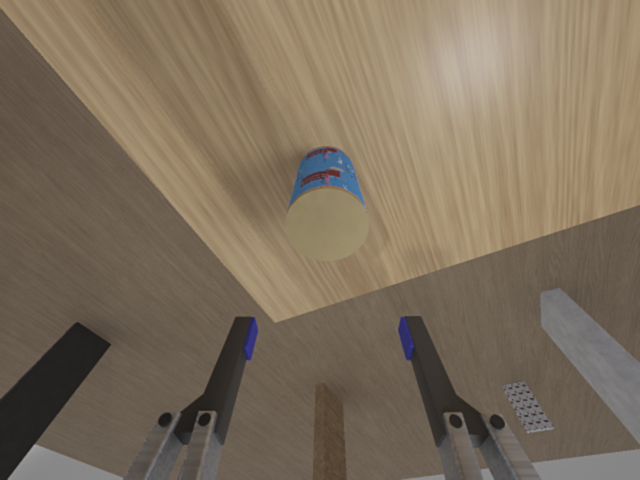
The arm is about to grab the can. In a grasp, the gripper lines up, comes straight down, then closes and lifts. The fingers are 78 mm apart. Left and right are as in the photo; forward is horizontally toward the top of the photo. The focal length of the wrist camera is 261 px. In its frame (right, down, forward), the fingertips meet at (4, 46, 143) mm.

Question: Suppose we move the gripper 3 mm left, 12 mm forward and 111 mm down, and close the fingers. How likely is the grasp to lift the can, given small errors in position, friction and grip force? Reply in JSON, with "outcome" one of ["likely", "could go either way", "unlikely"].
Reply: {"outcome": "likely"}

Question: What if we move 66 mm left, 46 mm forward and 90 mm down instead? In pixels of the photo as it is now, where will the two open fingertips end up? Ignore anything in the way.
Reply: (186, 183) and (290, 182)

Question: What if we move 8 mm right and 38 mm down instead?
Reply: (280, 277) and (396, 276)
